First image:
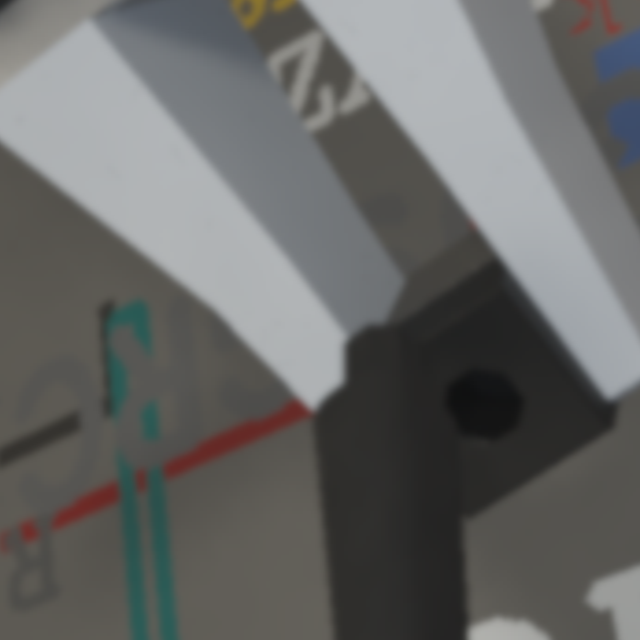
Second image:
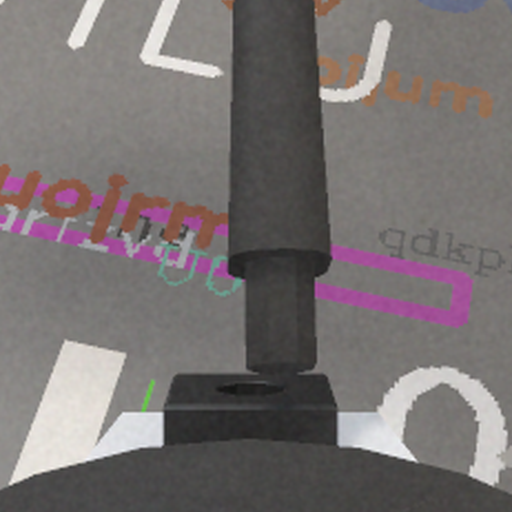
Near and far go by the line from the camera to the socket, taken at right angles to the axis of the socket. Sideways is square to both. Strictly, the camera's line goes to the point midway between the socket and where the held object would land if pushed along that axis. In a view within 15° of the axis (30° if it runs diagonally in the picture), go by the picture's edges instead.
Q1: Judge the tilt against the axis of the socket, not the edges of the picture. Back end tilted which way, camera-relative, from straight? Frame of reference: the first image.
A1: Away from the camera.
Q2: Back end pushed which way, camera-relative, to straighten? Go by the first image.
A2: Toward the camera.
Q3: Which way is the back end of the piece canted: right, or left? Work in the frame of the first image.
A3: It's canted right.
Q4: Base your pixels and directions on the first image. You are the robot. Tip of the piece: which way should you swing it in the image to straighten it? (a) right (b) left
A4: a
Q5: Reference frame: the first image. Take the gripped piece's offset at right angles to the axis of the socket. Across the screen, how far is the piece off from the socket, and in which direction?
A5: 9.3 mm to the left
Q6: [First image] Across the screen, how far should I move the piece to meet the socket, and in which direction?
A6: 9.3 mm to the right
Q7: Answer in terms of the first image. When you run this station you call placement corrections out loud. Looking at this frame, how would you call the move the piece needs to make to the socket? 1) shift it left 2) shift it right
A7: 2
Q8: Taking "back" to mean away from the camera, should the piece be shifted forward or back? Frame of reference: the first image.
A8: back
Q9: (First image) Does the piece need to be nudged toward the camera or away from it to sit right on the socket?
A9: Away from it
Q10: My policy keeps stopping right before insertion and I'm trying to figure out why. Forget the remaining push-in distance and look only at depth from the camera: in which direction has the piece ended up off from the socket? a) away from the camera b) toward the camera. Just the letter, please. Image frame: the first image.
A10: b
